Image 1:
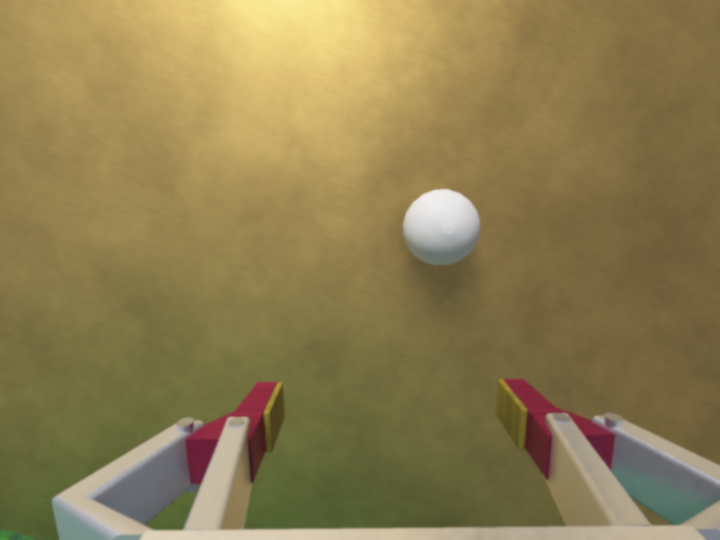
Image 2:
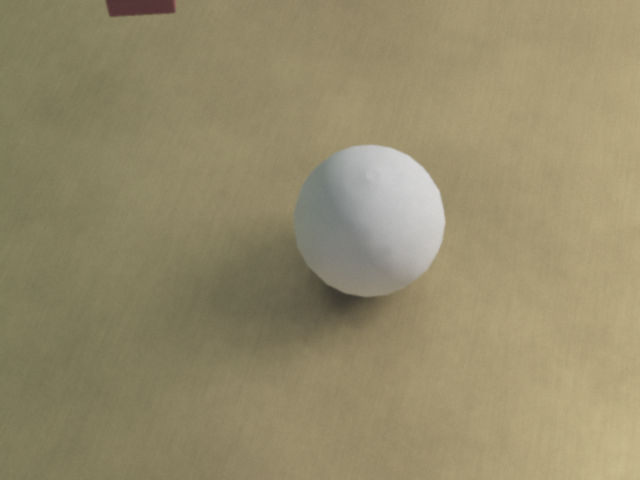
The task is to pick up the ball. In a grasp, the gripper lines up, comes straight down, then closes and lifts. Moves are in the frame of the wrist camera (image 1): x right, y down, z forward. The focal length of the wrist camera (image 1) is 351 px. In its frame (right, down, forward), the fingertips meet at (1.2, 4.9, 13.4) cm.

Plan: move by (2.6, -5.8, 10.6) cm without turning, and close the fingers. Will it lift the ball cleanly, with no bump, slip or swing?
No.

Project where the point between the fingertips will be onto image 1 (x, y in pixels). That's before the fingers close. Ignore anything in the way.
(415, 256)

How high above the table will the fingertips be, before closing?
1.1 cm

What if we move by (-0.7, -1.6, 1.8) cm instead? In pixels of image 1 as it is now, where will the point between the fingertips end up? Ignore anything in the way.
(369, 346)

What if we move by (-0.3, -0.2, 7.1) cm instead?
(374, 349)

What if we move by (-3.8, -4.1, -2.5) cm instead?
(274, 293)

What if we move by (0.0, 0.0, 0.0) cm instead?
(389, 398)
